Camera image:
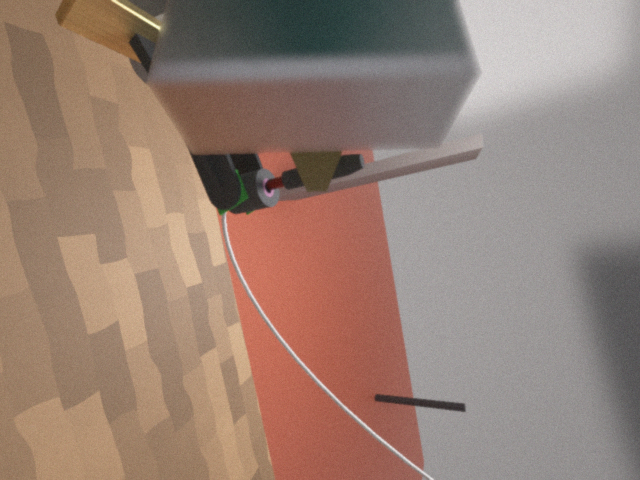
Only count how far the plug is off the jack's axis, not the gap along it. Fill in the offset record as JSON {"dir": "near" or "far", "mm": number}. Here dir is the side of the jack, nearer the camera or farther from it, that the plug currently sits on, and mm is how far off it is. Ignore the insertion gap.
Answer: {"dir": "near", "mm": 1.6}

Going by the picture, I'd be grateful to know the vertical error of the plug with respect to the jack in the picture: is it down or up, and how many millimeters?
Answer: Up, 1.2 mm
